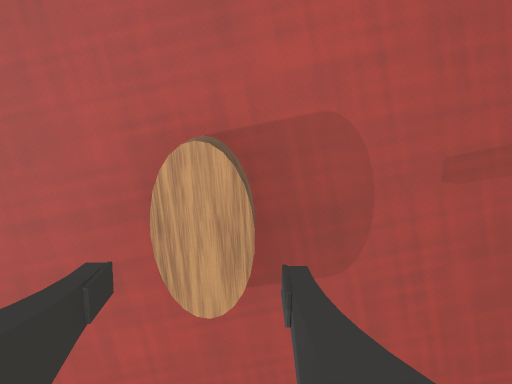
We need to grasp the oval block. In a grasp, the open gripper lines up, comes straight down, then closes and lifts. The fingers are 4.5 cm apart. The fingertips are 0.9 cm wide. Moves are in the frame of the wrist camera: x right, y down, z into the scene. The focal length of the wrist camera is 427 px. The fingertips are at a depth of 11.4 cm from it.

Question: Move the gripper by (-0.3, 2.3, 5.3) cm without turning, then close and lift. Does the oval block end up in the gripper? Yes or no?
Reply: No

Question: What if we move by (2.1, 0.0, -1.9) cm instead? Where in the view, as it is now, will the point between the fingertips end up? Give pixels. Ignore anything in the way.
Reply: (281, 295)

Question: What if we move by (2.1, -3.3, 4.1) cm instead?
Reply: (272, 164)

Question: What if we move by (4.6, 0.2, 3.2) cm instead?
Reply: (343, 265)

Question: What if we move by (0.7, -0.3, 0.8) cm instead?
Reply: (225, 263)
